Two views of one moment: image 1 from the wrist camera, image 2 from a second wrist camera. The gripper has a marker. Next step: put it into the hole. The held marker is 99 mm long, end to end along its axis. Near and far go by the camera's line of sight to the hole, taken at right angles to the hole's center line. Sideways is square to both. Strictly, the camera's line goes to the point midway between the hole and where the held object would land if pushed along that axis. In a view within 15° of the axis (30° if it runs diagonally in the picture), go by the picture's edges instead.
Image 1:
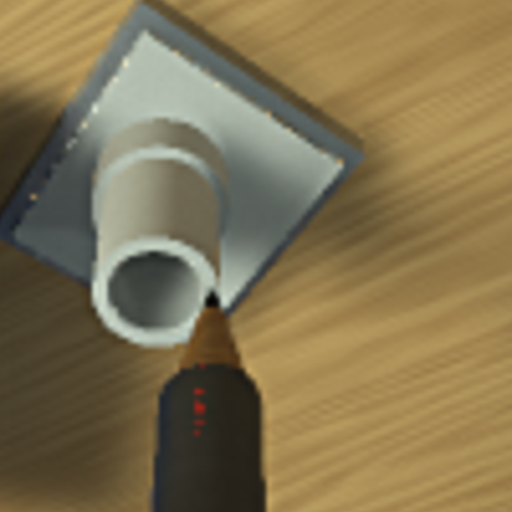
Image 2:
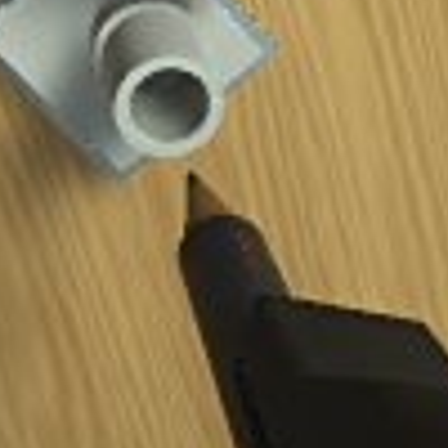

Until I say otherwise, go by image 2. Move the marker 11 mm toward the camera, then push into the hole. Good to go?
Yes. It's already straight, so go ahead.
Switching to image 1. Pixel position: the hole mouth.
[156, 293]
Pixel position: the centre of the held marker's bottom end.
[212, 292]
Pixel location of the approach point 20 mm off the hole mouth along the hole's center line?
[152, 365]
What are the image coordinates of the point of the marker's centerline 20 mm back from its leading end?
[211, 367]
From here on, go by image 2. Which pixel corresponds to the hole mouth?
[169, 107]
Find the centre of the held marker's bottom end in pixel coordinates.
[190, 174]
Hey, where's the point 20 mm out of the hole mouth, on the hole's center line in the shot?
[186, 153]
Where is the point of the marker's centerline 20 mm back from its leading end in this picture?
[211, 227]
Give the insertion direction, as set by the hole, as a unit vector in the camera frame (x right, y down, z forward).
[-0.04, -0.31, 0.95]
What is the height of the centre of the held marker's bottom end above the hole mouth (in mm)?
8 mm
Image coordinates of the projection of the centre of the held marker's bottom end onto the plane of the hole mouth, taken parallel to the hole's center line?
[183, 155]
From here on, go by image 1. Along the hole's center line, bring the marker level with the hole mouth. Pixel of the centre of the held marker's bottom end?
[212, 265]
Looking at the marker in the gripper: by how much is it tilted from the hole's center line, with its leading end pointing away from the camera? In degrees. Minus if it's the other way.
0
